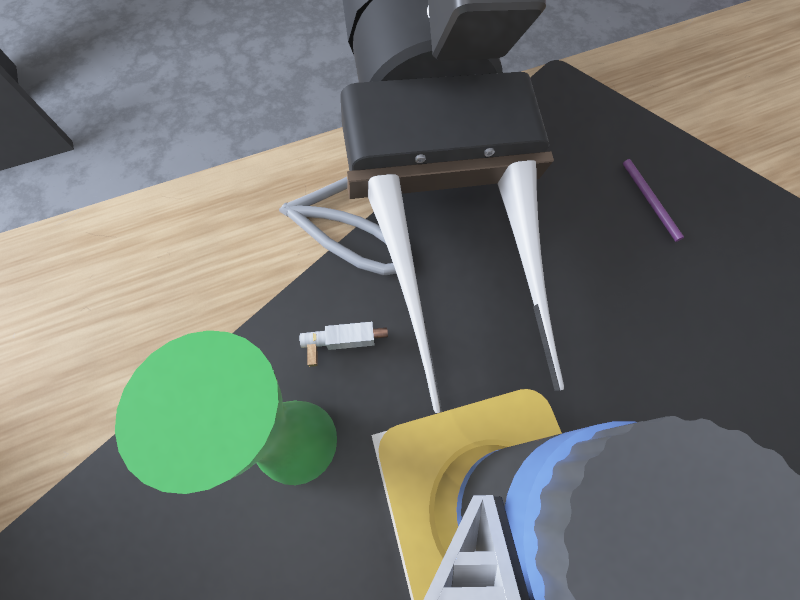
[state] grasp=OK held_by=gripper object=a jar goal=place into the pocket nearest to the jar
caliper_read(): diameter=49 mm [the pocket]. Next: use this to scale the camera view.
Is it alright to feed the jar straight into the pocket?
Yes. It's lined up and straight, so slide it straight in.
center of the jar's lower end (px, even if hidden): [517, 513]
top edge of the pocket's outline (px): [492, 444]
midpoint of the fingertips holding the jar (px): [598, 518]
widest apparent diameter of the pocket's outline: 147 px
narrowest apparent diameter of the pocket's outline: 126 px
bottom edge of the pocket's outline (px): [504, 589]
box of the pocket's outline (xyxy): [434, 445, 563, 588]
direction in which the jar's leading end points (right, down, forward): [-0.02, 0.40, 0.92]
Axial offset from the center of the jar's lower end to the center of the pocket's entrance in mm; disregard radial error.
Unclear from nearly end-on: roughly 15 to 34 mm. A look from the side would settle it.
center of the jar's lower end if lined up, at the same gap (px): [518, 519]
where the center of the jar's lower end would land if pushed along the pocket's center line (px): [497, 507]
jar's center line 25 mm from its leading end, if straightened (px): [543, 521]
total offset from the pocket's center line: 1.7 mm
